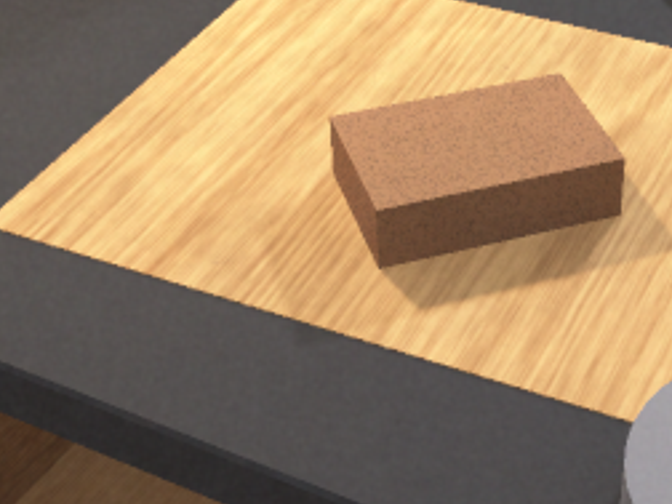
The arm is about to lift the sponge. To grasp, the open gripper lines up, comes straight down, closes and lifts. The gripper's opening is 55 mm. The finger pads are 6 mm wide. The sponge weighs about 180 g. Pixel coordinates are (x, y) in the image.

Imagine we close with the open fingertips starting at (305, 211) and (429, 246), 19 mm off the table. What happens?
A finger catches its edge, and pushes it aside.
